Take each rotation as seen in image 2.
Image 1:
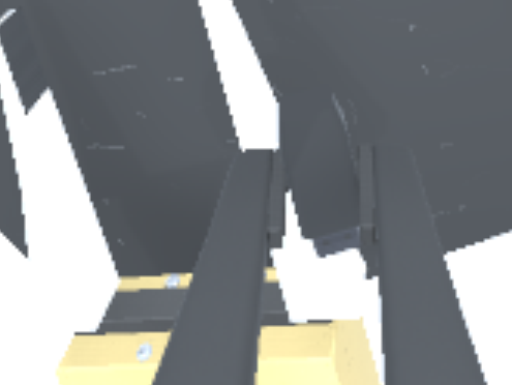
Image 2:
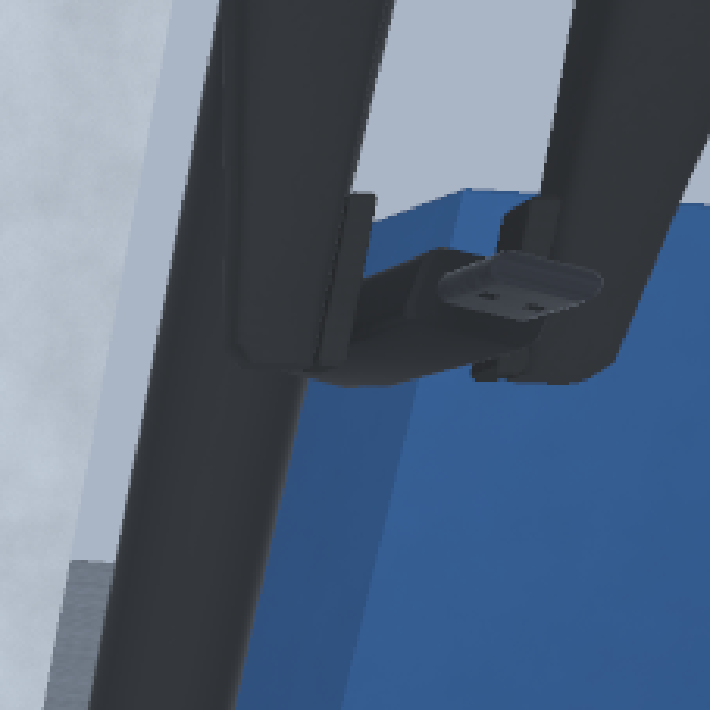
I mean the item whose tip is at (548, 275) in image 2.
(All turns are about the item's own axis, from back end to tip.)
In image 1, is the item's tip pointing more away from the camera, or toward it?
away

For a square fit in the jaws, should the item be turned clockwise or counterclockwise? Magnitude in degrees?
10° counterclockwise
